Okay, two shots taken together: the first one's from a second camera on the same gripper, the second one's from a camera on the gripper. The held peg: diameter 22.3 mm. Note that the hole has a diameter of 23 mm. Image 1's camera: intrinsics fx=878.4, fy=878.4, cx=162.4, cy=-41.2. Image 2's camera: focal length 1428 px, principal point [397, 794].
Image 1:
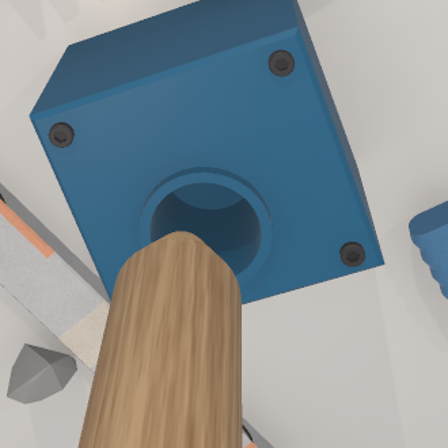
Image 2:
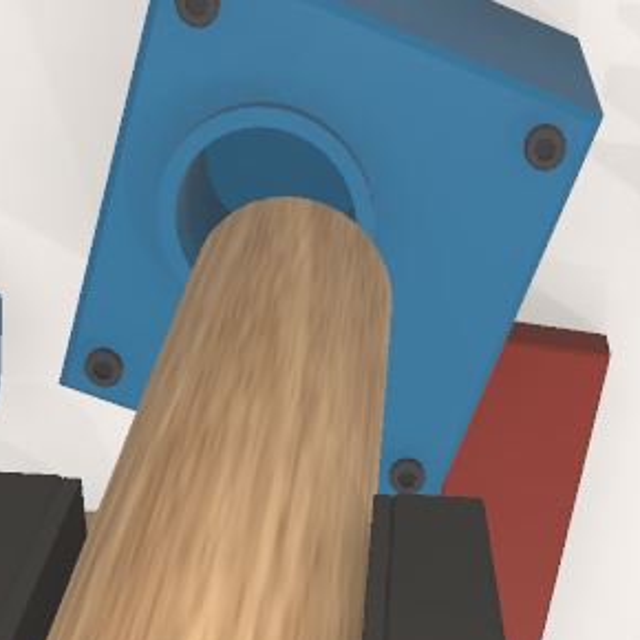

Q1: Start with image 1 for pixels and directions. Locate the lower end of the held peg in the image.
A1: [181, 254]
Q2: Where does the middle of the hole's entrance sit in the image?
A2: [205, 233]
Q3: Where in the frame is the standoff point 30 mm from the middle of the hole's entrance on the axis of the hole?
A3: [199, 327]
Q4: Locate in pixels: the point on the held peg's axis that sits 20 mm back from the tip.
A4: [174, 321]
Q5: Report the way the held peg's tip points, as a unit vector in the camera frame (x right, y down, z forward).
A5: [0.08, -0.24, 0.97]
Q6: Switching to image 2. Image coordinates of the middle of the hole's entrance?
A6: [265, 224]
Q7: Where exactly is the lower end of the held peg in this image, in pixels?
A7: [301, 259]
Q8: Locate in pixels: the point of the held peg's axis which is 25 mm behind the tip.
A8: [282, 341]
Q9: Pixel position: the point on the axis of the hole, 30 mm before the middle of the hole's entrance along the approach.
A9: [239, 311]
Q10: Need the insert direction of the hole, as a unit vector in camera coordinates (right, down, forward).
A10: [0.03, -0.63, 0.78]
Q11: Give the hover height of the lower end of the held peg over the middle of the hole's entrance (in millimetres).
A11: 14
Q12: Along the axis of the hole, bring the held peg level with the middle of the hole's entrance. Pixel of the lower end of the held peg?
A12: [309, 221]
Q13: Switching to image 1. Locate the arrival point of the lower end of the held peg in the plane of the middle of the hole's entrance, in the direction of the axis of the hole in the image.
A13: [186, 215]
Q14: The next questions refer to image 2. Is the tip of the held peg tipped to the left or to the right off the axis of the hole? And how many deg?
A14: 0 degrees
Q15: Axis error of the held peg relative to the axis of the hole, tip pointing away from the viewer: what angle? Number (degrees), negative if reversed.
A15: 0
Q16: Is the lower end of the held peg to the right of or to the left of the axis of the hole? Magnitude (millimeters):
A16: 5 mm right
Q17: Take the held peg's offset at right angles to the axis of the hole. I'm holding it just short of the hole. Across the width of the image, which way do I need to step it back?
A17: To the left.
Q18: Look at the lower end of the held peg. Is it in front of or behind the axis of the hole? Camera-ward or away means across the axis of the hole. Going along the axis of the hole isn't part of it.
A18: In front
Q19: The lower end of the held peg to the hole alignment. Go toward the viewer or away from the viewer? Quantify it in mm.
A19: 2 mm away
